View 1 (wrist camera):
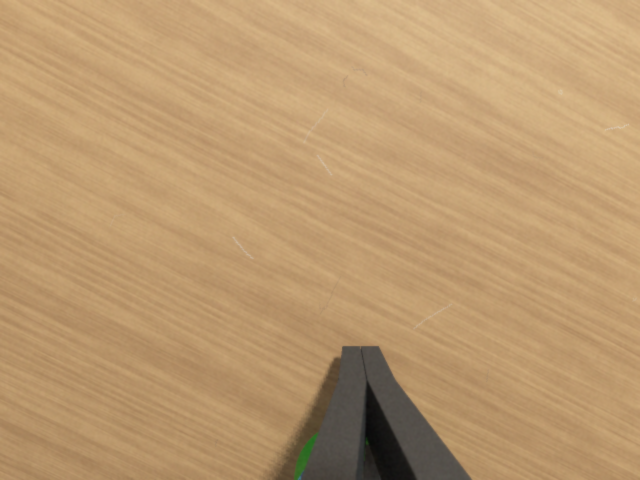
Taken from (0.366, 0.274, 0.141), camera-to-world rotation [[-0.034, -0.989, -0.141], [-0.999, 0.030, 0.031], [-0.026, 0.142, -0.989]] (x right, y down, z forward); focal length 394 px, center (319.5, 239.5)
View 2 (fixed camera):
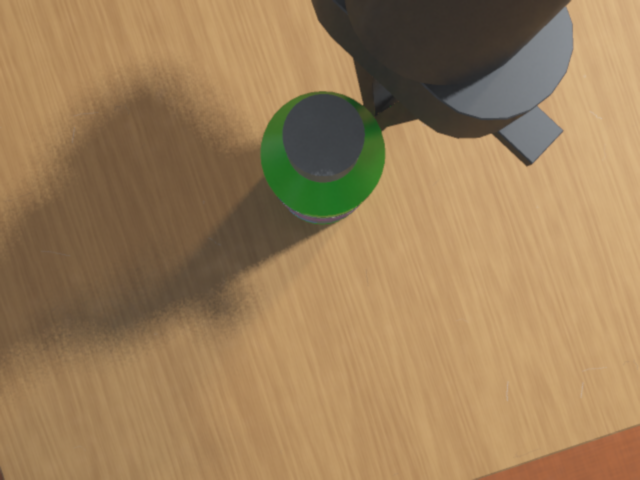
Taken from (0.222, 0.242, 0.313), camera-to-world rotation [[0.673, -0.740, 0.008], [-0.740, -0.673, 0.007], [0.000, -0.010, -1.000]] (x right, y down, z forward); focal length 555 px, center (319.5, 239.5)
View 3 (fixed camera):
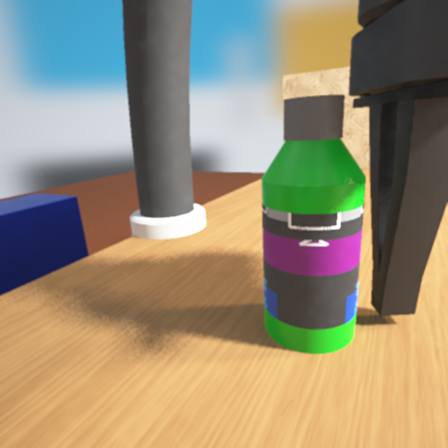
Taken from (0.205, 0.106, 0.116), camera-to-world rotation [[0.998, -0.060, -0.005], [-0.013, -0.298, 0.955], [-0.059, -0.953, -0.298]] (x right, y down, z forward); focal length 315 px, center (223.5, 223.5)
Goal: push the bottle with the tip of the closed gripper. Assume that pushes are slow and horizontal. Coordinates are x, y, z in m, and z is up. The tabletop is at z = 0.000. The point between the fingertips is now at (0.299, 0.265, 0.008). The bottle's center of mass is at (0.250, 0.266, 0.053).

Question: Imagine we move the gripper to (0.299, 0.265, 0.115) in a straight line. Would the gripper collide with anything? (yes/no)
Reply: no
